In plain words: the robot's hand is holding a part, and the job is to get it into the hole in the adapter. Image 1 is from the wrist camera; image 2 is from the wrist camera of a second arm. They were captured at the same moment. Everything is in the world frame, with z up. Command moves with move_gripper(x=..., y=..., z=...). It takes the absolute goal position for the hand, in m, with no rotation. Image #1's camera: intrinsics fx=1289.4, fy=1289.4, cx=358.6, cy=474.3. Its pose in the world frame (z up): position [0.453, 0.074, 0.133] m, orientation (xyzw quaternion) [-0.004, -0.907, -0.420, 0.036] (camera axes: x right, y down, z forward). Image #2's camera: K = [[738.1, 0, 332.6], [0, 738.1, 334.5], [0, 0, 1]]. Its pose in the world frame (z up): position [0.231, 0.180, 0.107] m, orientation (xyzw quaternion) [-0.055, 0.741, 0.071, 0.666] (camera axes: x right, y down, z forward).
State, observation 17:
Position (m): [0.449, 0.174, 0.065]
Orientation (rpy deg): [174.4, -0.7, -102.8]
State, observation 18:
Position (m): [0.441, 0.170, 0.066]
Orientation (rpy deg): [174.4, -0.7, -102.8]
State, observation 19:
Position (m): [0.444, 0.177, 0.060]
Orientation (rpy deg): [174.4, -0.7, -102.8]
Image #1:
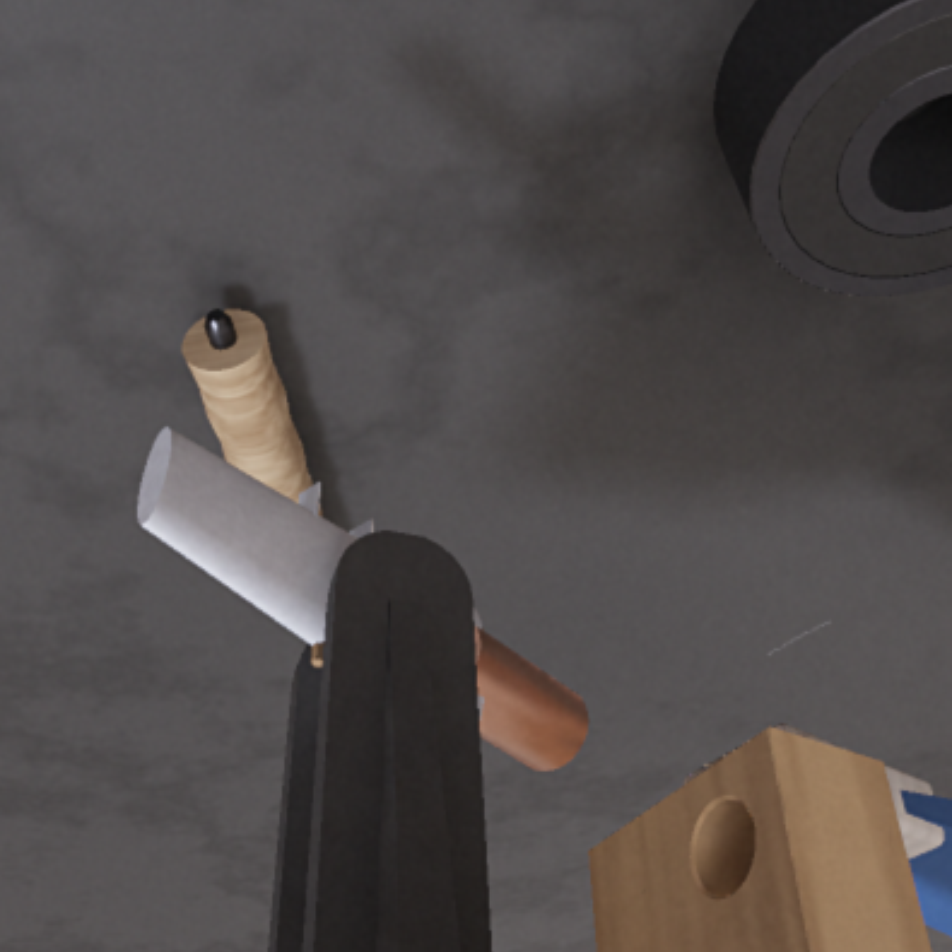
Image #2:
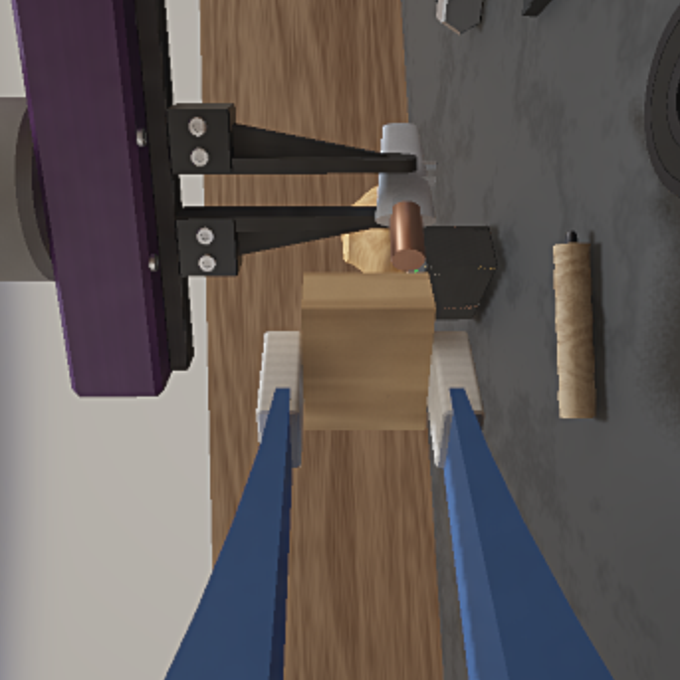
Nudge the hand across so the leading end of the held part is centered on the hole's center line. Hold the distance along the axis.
move_gripper(x=0.445, y=0.178, z=0.067)
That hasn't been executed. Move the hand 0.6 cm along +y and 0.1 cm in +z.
move_gripper(x=0.444, y=0.183, z=0.061)
